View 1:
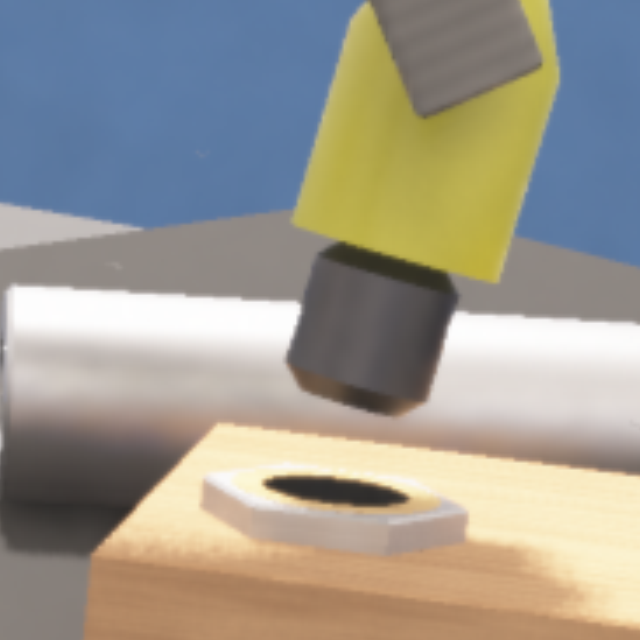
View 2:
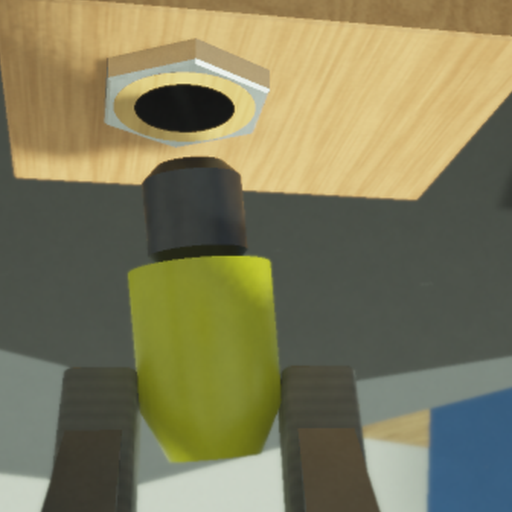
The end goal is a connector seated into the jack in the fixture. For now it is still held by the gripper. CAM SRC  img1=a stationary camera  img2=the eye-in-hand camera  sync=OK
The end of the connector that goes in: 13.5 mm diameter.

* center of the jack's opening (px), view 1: (335, 490)
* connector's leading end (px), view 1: (349, 402)
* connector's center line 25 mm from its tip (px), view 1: (430, 133)
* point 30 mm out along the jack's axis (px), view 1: (374, 160)
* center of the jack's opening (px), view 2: (184, 109)
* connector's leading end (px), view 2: (190, 165)
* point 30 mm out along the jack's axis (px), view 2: (185, 321)
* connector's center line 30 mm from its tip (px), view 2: (209, 386)
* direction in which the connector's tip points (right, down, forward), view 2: [-0.09, -1.00, 0.00]
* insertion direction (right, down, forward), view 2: [-0.01, -0.98, 0.18]
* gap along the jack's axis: 8.1 mm
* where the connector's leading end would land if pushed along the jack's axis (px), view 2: (190, 110)
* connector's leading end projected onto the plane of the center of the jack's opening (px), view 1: (339, 489)
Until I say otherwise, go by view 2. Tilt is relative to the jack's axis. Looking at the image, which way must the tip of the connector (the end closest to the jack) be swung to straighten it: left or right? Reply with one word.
right
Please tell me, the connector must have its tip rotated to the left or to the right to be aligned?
To the right.
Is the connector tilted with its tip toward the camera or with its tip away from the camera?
It's tilted 10° with its tip toward the camera.
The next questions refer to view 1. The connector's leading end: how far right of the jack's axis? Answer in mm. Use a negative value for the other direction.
+0.3
